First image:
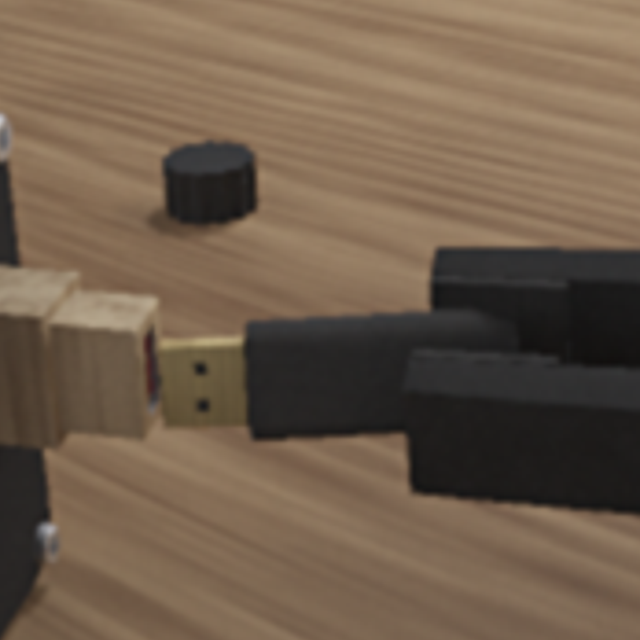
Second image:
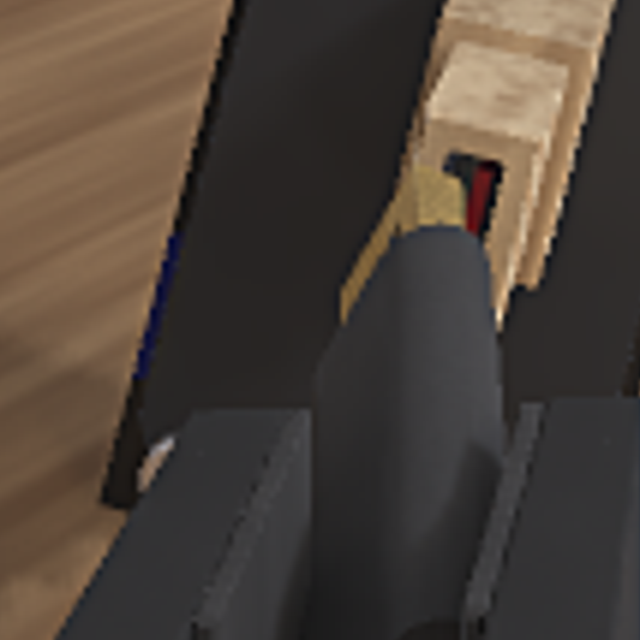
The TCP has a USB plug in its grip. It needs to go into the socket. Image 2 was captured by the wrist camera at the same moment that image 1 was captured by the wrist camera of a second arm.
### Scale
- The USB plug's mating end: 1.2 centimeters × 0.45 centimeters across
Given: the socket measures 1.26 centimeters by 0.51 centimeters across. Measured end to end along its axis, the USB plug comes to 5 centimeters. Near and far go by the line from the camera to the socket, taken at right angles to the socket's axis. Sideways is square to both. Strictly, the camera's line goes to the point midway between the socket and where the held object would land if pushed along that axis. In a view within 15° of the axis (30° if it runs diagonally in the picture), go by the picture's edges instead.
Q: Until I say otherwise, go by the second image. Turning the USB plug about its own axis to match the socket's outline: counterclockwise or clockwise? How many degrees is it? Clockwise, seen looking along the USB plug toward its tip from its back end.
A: Counterclockwise, 16 degrees
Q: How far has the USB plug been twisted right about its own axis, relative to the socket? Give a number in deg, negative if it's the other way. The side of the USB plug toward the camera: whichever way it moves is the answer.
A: 16
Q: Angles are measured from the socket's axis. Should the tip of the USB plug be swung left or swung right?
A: It should be swung right.
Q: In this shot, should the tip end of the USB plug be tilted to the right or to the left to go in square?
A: It should be tilted to the right.
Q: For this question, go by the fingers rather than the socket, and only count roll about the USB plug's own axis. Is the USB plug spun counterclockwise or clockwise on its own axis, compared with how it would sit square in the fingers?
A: Clockwise
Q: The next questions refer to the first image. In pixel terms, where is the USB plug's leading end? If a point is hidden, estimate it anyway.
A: [162, 384]
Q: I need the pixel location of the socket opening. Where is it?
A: [152, 369]
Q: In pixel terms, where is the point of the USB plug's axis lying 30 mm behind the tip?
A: [375, 374]
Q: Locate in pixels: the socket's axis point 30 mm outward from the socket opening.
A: [357, 385]
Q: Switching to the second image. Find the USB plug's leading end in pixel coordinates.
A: [401, 236]
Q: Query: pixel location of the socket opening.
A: [458, 229]
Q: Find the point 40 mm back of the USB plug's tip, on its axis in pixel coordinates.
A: [405, 595]
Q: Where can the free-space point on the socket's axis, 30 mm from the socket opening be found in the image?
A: [367, 461]
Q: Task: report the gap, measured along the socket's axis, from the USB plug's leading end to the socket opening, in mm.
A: 3 mm
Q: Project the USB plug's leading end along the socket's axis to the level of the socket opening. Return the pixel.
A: [409, 217]
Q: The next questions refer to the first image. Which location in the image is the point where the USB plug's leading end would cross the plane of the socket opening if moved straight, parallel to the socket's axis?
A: [142, 383]
